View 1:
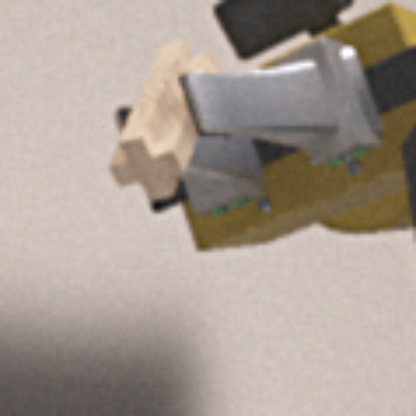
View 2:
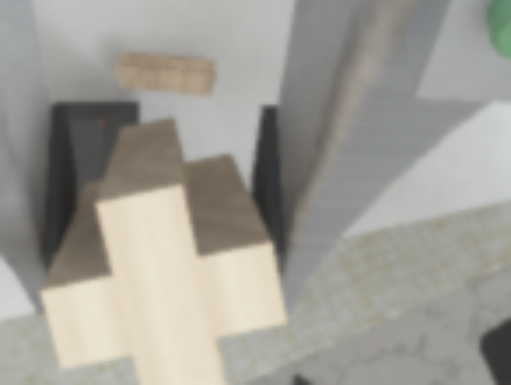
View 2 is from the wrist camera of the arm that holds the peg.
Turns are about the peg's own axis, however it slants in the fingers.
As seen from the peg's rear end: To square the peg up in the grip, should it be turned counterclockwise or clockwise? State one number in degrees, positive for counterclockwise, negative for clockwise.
-12
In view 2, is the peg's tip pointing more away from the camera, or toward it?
Away
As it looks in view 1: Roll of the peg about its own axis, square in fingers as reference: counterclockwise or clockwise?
Clockwise
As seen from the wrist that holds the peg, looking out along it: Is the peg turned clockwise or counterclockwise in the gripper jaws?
Counterclockwise
